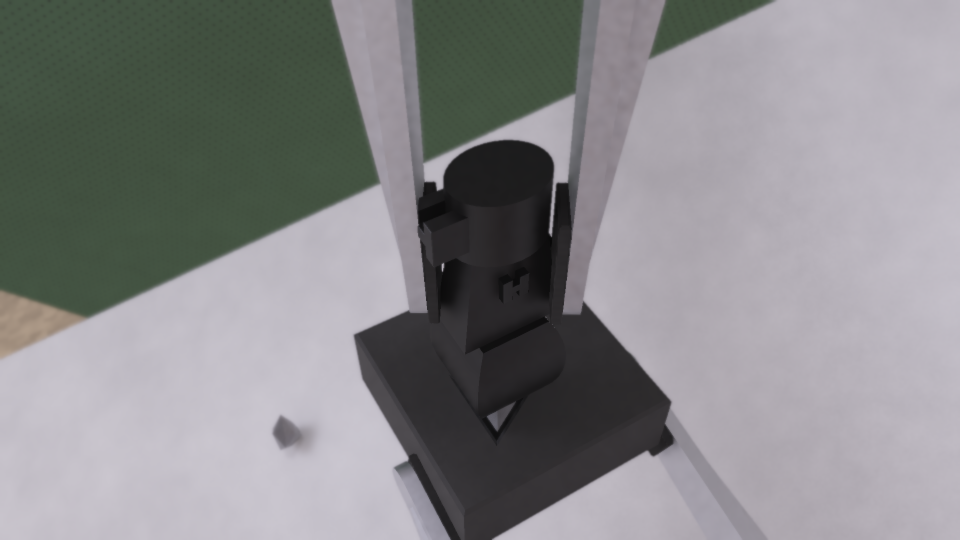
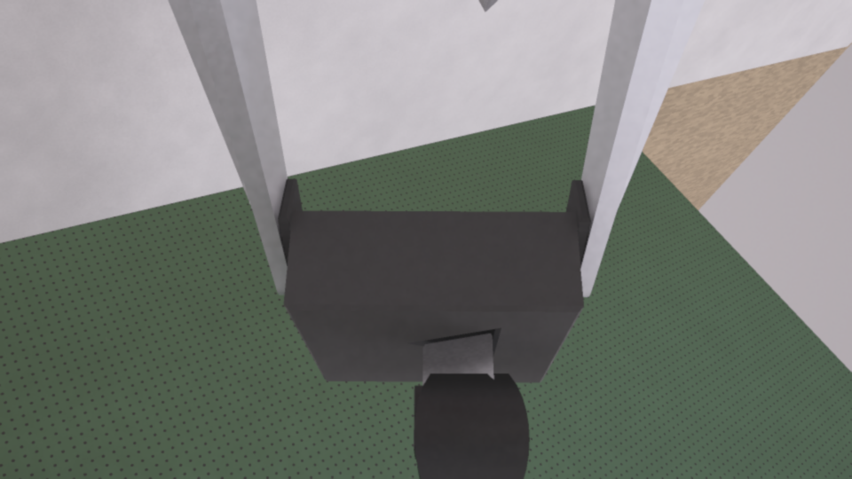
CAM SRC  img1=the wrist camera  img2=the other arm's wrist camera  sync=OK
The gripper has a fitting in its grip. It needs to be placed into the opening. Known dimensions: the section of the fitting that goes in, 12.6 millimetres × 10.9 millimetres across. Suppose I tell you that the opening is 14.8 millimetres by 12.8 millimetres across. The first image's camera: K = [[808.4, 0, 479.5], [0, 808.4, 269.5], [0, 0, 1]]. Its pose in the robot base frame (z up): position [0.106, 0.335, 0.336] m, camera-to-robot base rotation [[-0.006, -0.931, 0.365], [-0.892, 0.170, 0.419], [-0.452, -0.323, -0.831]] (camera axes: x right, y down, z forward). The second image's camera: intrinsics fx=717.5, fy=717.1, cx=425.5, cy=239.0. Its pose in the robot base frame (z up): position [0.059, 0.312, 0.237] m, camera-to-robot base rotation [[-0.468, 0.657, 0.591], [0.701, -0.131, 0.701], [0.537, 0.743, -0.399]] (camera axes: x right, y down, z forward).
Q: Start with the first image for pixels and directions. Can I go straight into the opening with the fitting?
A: Yes. It's lined up and straight, so guide it straight in.
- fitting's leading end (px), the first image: (496, 397)
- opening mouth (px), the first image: (495, 397)
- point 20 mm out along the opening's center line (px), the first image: (497, 330)
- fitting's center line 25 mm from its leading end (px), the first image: (497, 311)
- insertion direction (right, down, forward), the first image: [0.00, 0.67, 0.75]
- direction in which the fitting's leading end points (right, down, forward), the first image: [0.01, 0.66, 0.75]
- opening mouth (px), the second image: (466, 343)
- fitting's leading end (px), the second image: (467, 344)
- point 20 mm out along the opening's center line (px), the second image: (468, 469)
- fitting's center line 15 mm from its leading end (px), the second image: (469, 437)
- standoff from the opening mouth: 0 mm
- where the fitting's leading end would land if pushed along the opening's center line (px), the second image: (467, 343)
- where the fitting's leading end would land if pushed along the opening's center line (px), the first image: (496, 398)
